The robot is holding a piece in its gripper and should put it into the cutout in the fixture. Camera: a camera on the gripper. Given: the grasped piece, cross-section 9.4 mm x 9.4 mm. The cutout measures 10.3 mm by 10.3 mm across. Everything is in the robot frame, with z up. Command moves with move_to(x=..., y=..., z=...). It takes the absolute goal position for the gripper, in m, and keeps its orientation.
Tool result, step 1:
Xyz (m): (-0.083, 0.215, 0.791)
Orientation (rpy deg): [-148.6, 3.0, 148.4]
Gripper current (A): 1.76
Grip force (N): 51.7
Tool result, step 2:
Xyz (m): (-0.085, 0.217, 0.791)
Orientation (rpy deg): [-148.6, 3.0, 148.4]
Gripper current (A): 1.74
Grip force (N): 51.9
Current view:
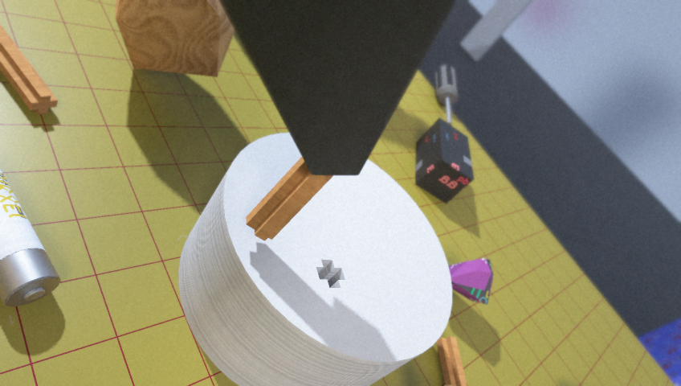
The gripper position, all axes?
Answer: (-0.085, 0.217, 0.791)
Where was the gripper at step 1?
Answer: (-0.083, 0.215, 0.791)
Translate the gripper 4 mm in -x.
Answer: move_to(x=-0.089, y=0.217, z=0.791)
